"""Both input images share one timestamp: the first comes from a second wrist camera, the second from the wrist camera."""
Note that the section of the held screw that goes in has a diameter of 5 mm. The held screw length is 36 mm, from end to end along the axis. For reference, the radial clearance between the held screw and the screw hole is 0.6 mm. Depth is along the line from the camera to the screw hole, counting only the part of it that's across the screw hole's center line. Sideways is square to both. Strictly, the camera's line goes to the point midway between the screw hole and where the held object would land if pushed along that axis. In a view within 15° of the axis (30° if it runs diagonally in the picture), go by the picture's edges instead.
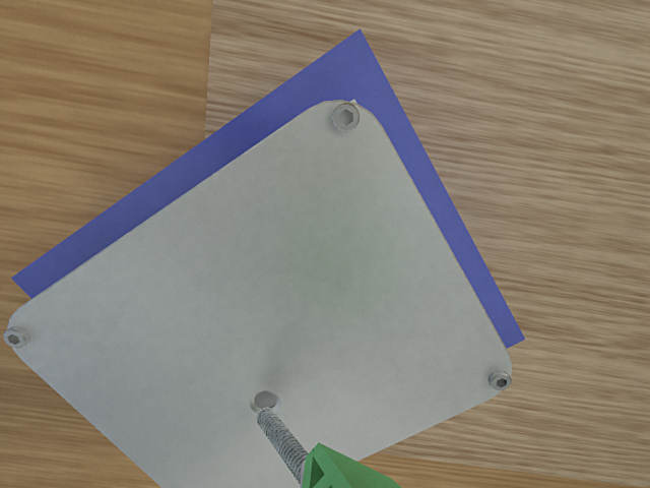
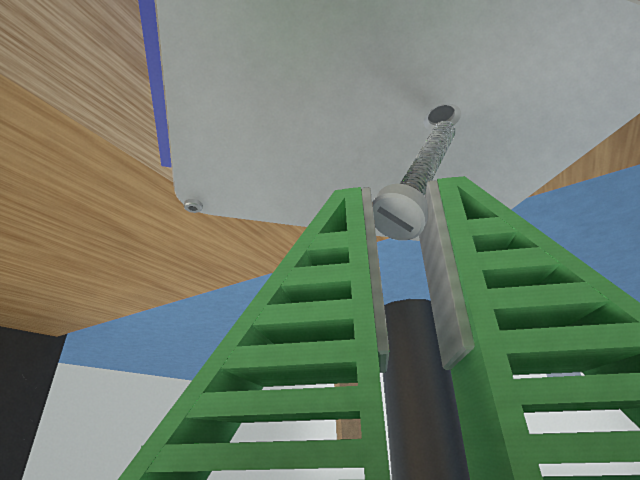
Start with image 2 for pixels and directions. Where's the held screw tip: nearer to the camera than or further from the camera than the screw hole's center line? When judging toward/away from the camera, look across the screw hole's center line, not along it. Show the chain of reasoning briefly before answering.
Image 2: tip at (444,130), screw hole at (442,118)
Image 1: tip at (264,416), screw hole at (264,403)
Let g be the gap along the axis, d the offset away from image 2's camera, and s the offset to the right in image 2
s ≈ -0.1 mm
In image 2 it looks 2.8 mm out along the axis: 0.72 g + 0.69 d = 2.8
In image 1 it looks 0.6 mm across the axis (right is positive): -1.0 d - 0.04 s = 0.6
Solving: g = 4.5 mm, d = -0.6 mm
Answer: nearer

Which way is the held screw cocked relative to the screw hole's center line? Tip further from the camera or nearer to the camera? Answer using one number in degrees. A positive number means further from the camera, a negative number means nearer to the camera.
29

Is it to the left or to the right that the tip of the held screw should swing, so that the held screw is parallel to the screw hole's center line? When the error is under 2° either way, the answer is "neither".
left

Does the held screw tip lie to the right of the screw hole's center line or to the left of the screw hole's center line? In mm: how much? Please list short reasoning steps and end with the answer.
Tip at (444,130), screw hole at (442,118)
Gap along the axis ≈ 4.5 mm
Pushed straight in, it lands at (441,116)
Its miss has a component of 0.5 px to the left
Scale that way ≈ 4.6 px/mm
Offset = 0.5 / 4.6 = 0.1 mm
Answer: 0.1 mm left

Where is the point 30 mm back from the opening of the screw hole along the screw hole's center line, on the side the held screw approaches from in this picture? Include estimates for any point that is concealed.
(471,227)

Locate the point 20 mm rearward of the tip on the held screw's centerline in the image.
(421,172)

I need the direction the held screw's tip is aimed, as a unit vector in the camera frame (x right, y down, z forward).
[0.45, -0.60, 0.66]

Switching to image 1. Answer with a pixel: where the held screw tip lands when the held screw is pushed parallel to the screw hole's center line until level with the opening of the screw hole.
(267,403)
